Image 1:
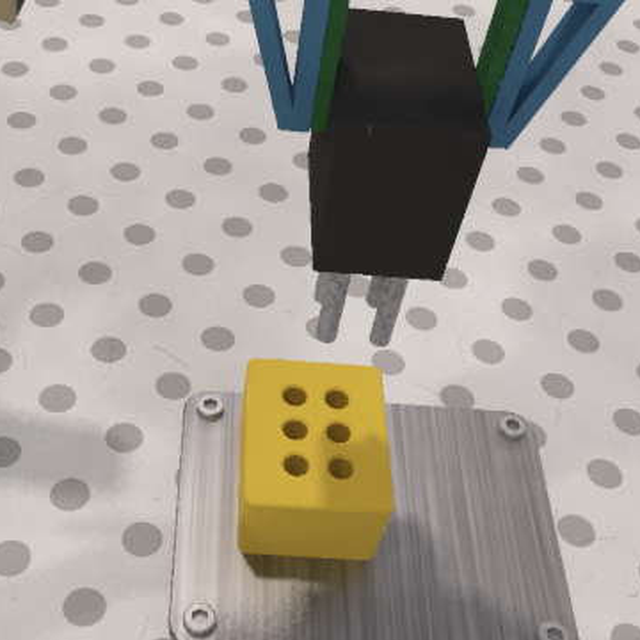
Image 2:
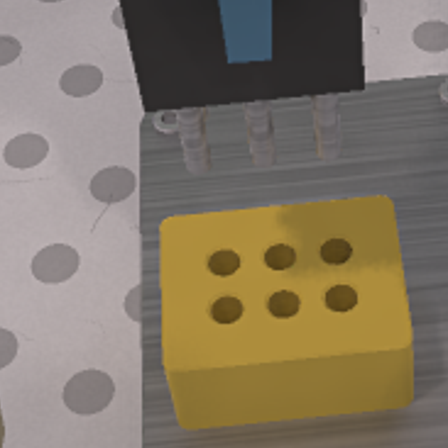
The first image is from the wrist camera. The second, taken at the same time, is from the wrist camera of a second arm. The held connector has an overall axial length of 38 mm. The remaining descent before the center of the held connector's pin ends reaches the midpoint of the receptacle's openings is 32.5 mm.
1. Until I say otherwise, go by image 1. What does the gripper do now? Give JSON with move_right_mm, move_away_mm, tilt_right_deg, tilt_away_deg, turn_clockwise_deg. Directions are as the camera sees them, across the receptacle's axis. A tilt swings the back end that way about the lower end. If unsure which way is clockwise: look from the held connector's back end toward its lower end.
{"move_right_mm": 0.0, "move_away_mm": -0.1, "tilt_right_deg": 0, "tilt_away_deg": 0, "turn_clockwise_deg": 0}
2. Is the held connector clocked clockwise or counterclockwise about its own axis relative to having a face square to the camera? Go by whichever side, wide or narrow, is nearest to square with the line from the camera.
counterclockwise
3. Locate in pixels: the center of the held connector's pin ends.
x=349, y=299
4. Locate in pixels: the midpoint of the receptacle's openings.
x=317, y=430
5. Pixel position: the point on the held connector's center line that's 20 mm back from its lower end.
x=376, y=190
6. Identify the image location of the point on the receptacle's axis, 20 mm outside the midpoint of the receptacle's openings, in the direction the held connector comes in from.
x=336, y=355
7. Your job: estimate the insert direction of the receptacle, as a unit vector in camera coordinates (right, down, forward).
[-0.09, 0.57, 0.82]
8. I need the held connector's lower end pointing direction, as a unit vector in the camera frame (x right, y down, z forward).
[-0.09, 0.57, 0.82]
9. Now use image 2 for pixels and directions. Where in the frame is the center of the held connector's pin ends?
x=262, y=133
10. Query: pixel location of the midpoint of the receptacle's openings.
x=281, y=278
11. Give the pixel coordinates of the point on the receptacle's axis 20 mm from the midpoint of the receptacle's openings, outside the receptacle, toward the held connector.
x=270, y=193
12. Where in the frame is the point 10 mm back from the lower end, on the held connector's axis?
x=255, y=80
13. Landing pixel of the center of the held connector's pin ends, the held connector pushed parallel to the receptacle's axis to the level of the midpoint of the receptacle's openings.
x=281, y=278
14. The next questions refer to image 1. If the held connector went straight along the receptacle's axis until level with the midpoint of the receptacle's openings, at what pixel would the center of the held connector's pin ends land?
x=317, y=429
